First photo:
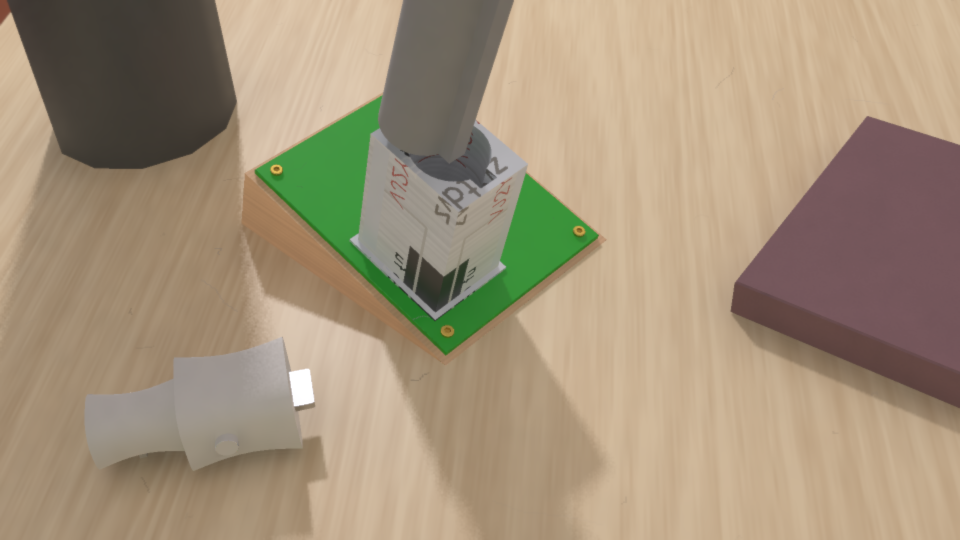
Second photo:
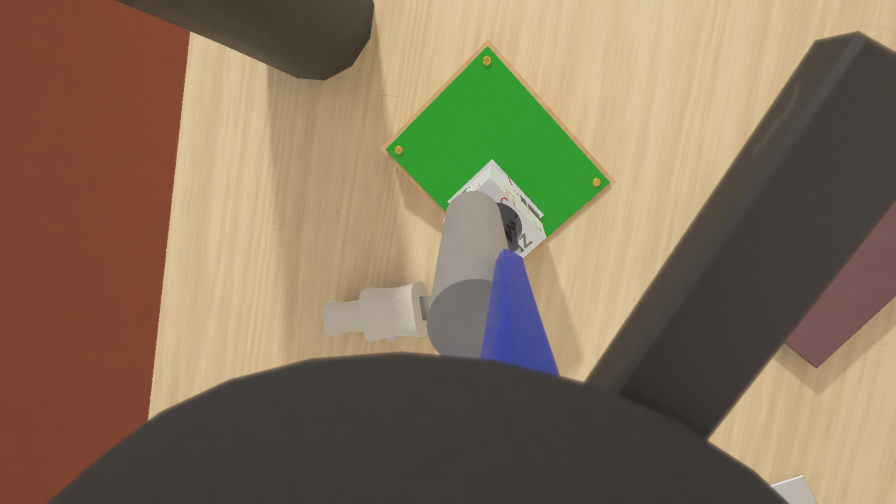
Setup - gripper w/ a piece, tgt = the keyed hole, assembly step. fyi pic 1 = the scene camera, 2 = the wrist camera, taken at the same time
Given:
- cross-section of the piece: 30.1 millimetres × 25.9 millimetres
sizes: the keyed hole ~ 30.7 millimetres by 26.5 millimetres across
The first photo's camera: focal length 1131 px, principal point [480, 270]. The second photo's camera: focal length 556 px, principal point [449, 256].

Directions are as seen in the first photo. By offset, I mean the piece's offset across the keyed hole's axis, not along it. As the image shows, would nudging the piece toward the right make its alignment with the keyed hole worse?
No

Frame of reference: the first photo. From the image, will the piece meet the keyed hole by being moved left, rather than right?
No

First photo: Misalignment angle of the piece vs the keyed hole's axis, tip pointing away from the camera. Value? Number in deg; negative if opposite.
1

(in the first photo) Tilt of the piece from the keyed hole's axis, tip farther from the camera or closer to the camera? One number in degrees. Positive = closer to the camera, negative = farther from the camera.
-1

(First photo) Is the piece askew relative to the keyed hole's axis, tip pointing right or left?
Left

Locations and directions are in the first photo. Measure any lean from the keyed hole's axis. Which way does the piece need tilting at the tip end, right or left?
Right

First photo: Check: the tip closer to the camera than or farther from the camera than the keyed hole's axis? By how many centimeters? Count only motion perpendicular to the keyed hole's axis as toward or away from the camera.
0.47 cm farther
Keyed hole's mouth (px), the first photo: [449, 148]
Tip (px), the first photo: [419, 123]
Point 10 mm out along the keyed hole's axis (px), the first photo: [454, 127]
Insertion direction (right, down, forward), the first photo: [-0.16, 0.58, 0.80]
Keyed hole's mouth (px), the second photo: [494, 229]
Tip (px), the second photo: [472, 218]
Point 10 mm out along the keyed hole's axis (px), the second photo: [493, 234]
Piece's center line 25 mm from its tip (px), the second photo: [473, 232]
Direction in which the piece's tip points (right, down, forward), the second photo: [0.03, -0.30, 0.95]
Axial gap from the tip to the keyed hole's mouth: 0.38 cm
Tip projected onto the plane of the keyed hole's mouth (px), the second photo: [473, 216]
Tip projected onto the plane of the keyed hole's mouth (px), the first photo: [418, 131]

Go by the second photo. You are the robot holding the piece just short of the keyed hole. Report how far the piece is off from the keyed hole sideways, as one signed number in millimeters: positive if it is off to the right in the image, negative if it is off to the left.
-10.0 mm

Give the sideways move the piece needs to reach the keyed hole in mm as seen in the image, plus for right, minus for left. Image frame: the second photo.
+10.0 mm

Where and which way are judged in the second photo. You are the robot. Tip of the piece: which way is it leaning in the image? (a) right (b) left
b

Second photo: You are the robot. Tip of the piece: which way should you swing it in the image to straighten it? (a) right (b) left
a
